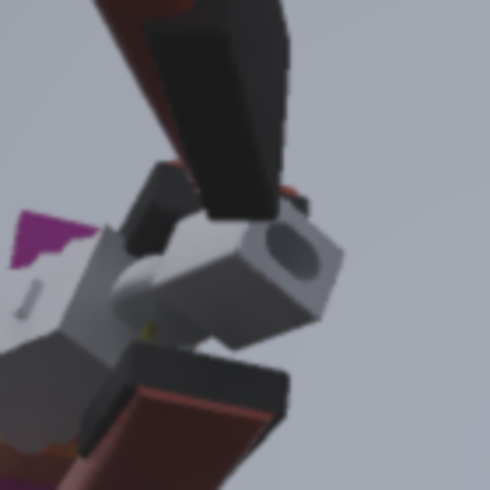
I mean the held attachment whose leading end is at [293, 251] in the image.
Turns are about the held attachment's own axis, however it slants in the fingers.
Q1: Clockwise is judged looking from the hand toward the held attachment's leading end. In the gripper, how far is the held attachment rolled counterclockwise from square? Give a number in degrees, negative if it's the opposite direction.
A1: +16
